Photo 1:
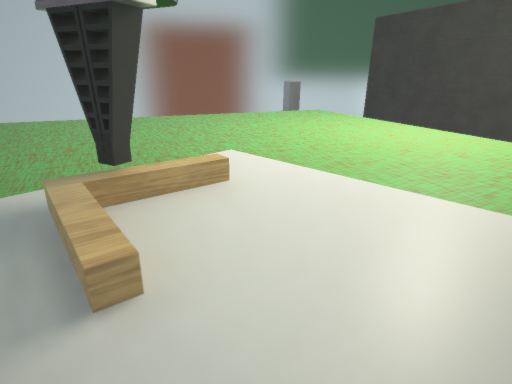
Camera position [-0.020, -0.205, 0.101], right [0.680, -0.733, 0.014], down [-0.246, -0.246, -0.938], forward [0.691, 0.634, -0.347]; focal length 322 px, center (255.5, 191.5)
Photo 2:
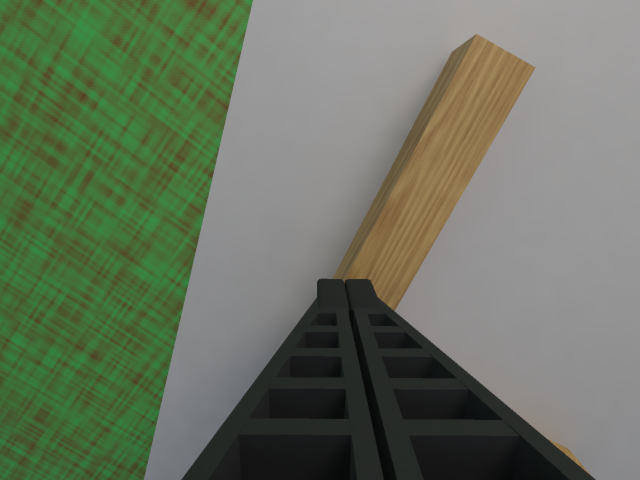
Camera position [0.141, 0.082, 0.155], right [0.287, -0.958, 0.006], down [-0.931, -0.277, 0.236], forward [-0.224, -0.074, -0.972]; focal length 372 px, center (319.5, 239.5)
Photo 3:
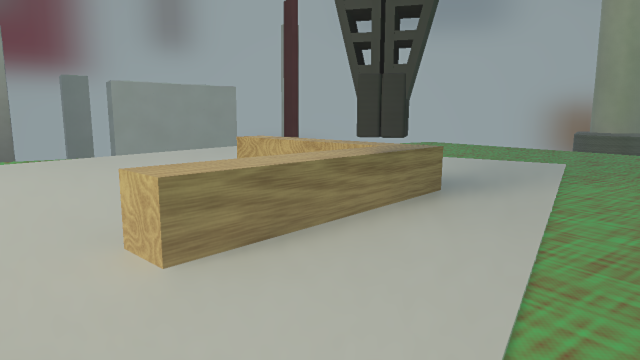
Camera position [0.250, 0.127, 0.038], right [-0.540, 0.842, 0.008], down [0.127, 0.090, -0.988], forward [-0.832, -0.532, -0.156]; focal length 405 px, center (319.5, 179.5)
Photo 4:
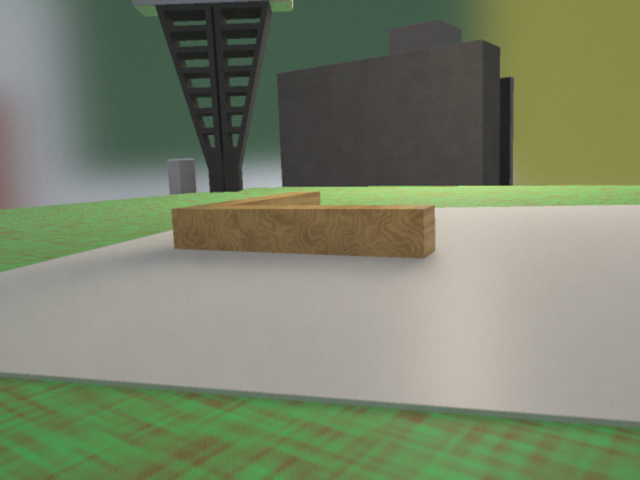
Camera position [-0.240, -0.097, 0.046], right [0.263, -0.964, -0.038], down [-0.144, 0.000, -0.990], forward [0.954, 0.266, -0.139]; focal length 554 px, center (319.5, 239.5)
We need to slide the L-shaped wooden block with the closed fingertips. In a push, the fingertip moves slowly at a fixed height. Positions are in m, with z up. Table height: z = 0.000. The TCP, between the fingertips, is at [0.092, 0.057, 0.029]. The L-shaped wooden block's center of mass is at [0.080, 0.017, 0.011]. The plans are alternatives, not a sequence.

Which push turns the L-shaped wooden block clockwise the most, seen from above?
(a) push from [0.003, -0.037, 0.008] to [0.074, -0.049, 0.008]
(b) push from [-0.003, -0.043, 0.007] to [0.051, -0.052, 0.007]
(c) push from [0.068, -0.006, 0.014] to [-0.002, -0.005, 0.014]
(c)

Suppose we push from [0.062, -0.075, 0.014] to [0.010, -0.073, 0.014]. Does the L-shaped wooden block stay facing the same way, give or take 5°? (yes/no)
no

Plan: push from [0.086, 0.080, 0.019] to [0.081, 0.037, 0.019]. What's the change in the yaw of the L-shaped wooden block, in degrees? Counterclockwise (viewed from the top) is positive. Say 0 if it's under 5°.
0

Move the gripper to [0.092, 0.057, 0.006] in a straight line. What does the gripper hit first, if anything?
The L-shaped wooden block

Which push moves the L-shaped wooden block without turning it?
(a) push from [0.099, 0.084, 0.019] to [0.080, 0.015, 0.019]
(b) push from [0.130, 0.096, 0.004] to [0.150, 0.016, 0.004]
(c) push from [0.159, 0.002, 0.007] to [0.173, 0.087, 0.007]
(a)

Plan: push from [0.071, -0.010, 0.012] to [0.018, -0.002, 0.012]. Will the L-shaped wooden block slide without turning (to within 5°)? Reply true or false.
false

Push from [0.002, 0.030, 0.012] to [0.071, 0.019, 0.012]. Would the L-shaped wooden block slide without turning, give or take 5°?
Yes

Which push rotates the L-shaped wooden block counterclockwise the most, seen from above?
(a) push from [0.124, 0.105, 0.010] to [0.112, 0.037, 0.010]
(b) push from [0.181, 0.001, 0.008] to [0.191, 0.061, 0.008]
(b)

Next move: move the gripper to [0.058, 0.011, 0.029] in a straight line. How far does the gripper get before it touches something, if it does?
All the way

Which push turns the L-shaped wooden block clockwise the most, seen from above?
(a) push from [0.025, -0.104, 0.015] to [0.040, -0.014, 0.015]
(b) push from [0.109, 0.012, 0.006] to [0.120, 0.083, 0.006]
(a)
